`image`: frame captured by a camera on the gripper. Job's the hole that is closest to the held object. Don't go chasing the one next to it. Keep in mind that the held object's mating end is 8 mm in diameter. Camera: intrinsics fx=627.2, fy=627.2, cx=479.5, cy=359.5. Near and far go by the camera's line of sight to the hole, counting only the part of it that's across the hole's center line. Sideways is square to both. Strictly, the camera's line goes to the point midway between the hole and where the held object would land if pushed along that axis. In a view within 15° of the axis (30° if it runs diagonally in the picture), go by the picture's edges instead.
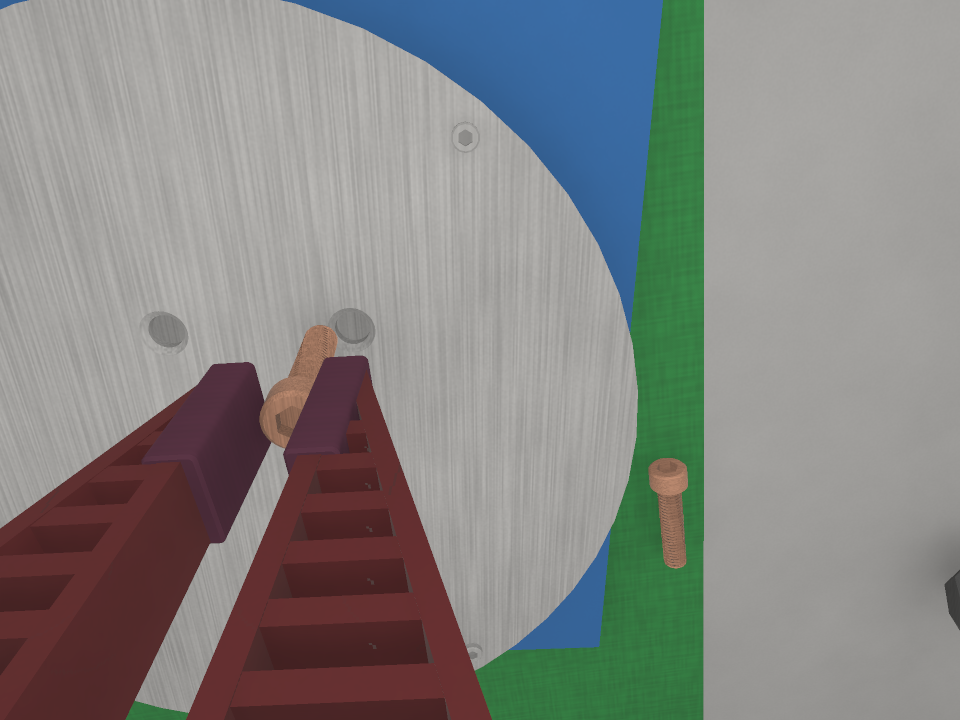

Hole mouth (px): x=351, y=330
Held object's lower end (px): x=321, y=339
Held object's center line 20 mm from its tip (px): x=309, y=374
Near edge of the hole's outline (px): x=358, y=316
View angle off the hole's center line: 23 deg
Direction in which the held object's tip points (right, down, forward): [-0.11, -0.40, 0.91]
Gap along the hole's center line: 2.5 mm
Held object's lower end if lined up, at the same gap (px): x=349, y=334
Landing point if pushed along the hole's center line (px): x=323, y=335
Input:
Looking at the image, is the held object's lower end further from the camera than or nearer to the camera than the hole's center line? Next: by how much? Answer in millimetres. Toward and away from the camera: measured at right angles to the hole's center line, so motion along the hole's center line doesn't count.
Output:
4.4 mm further
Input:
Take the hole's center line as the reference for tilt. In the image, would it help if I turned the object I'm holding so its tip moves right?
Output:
Yes
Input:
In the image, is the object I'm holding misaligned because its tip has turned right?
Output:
No
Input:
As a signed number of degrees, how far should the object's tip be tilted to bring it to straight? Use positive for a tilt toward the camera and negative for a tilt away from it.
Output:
+2°
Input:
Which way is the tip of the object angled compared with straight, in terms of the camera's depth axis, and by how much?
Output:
Away from the camera, 2°
